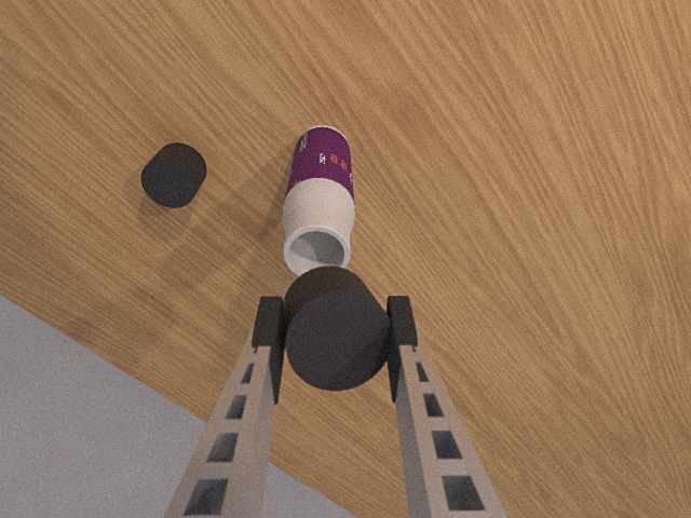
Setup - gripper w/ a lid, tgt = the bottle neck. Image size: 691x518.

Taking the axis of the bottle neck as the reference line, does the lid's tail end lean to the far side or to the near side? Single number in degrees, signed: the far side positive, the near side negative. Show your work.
If it were straight, the lid would be seen about 42° from end-on
It's seen about 22° from end-on
Its tail end leans 42 - 22 = 20° to the near side, so its leading end points to the far side
Final answer: -20
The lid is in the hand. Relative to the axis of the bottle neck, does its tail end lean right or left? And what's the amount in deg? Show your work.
Leading end at (327, 308)
20 mm back along its center line: (336, 332)
If it were straight, that would be at (326, 352)
The difference has a component of 8.9 px right
At about 3.29 px/mm, that's 8.9 / 3.29 = 2.7 mm
Its tail end leans asin(2.7 / 20) = 8° that way, so its leading end points left
Final answer: Right, 8 deg
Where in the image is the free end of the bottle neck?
(316, 254)
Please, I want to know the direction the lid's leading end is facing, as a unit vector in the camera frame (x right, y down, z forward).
[-0.18, -0.24, 0.95]
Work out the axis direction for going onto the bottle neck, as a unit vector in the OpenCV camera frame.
[-0.02, -0.57, 0.82]
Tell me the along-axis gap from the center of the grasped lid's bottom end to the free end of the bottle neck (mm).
32.7 mm
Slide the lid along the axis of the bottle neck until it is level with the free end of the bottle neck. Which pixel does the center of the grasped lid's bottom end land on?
(328, 255)
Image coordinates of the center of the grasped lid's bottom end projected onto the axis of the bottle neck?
(313, 308)
